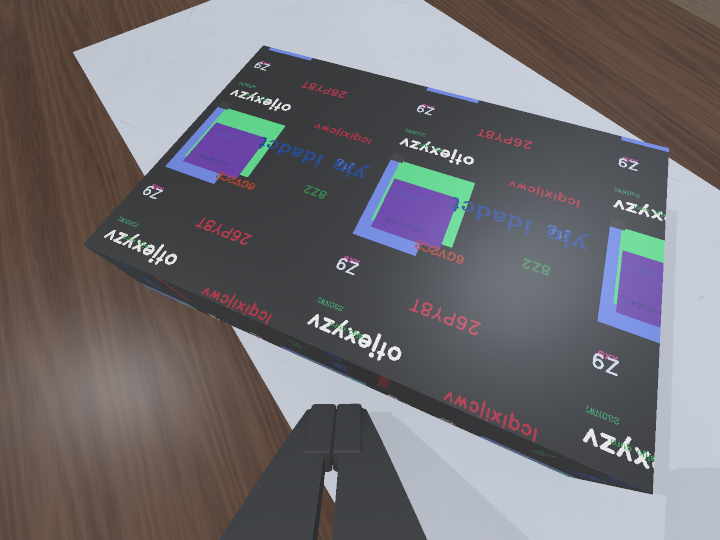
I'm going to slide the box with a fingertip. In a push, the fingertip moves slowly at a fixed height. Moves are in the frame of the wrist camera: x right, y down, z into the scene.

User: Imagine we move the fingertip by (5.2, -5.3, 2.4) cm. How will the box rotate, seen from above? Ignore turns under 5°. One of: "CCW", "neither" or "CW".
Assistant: CCW

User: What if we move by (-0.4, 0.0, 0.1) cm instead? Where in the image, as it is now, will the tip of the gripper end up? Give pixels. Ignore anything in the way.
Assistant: (326, 411)

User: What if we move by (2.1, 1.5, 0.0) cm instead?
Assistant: (402, 459)
